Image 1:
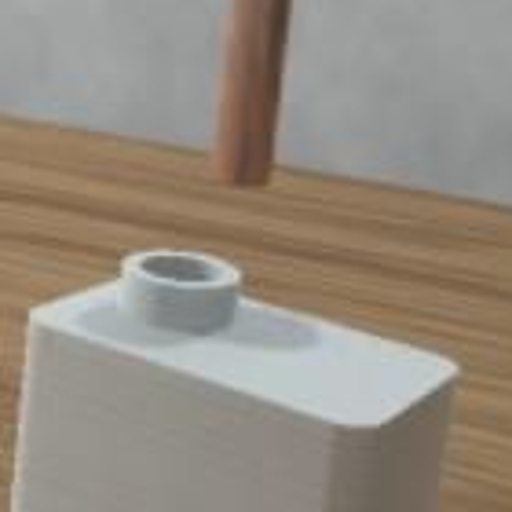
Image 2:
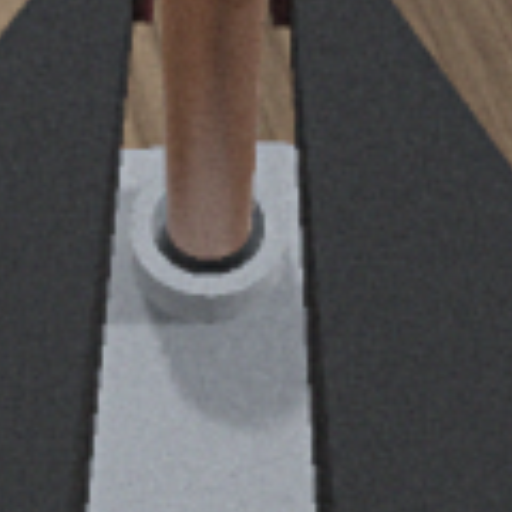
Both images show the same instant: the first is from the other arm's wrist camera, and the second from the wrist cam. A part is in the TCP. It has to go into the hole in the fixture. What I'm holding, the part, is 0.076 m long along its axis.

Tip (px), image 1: (240, 179)
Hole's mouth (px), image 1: (182, 268)
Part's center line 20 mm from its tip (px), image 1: (253, 70)
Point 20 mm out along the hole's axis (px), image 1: (193, 164)
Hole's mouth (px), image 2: (208, 225)
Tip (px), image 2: (209, 220)
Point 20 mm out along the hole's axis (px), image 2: (209, 148)
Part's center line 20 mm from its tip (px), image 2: (210, 135)
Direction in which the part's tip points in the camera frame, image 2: [0.01, 0.59, 0.81]
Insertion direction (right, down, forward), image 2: [0.01, 0.59, 0.81]
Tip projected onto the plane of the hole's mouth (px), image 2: (207, 291)
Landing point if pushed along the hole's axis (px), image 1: (228, 283)

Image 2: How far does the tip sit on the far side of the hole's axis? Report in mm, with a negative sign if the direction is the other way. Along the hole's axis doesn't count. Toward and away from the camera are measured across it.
-10.5

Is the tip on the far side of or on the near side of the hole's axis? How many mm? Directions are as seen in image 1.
Near side, 5.7 mm

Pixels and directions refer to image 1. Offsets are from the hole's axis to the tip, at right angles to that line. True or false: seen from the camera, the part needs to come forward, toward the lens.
False
